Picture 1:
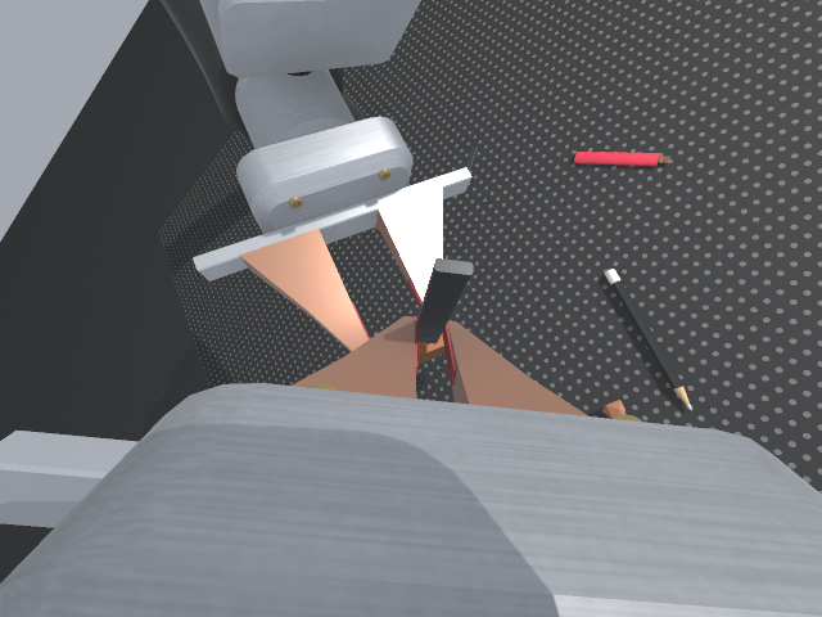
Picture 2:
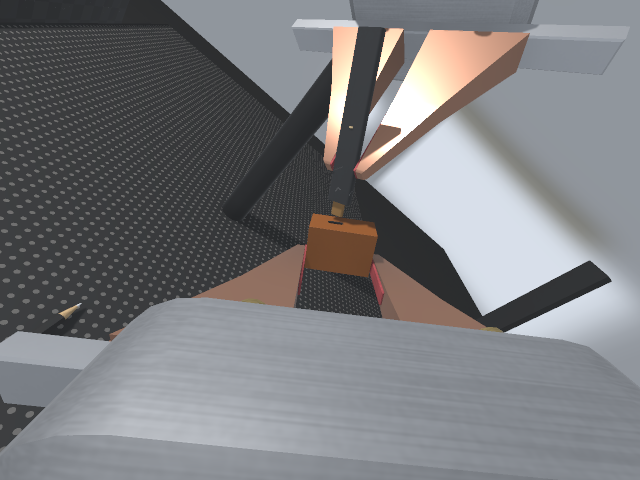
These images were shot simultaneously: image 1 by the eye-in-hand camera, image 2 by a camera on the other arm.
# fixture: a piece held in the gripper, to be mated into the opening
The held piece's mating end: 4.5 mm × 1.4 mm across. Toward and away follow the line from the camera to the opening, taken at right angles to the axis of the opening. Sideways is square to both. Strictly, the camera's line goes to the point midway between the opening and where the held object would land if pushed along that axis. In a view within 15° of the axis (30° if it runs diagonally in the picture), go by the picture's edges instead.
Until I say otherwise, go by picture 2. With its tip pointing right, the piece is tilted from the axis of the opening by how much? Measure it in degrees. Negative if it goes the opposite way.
-2
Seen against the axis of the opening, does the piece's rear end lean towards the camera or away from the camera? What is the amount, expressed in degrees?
0 deg
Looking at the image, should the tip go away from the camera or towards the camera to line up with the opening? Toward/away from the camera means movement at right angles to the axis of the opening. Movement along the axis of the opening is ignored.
Towards
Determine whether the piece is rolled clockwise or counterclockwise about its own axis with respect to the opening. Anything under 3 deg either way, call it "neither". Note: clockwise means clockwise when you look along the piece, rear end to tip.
Clockwise
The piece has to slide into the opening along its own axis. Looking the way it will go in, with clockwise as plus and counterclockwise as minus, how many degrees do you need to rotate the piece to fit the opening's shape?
-29°
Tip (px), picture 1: [423, 342]
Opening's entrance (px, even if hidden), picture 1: [419, 337]
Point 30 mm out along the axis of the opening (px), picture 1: [434, 304]
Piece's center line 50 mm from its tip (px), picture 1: [450, 275]
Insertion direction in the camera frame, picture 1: [-0.11, 0.36, 0.93]
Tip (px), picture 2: [336, 215]
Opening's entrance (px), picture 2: [335, 222]
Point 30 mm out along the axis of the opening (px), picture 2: [350, 130]
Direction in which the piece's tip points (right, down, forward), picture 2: [-0.15, 0.88, 0.45]
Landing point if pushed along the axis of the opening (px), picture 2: [335, 220]
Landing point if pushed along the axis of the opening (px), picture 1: [422, 343]
